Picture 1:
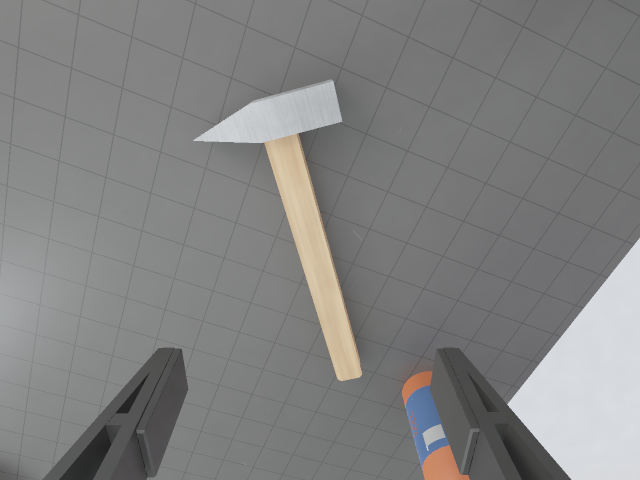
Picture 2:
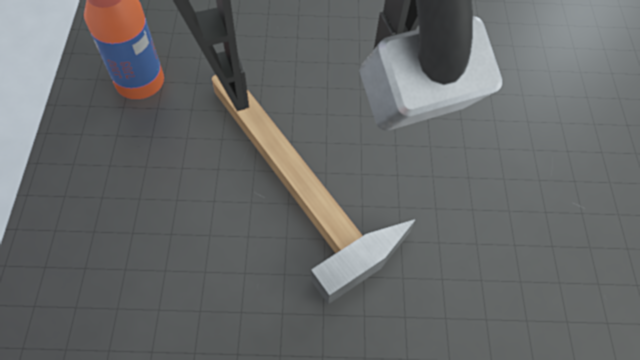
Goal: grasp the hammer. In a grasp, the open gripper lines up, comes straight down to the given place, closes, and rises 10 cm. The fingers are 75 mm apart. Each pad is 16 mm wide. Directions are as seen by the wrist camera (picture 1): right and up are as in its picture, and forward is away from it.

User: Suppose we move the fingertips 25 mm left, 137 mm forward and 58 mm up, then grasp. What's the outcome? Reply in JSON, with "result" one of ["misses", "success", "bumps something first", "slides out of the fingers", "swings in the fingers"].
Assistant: {"result": "success"}

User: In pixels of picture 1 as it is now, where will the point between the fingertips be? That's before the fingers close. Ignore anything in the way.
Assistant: [276, 211]

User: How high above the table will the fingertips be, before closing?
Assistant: 10 mm

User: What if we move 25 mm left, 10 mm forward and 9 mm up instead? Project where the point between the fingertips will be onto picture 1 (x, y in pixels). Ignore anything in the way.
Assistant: [233, 332]

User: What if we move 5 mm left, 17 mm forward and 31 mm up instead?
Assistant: [296, 264]

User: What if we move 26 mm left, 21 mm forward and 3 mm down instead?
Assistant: [239, 356]

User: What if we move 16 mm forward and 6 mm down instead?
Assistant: [311, 371]

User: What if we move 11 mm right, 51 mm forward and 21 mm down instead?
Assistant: [337, 379]

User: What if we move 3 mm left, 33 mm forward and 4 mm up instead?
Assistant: [304, 330]

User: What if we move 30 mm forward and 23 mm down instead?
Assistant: [311, 404]

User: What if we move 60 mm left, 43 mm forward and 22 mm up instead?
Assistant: [167, 281]
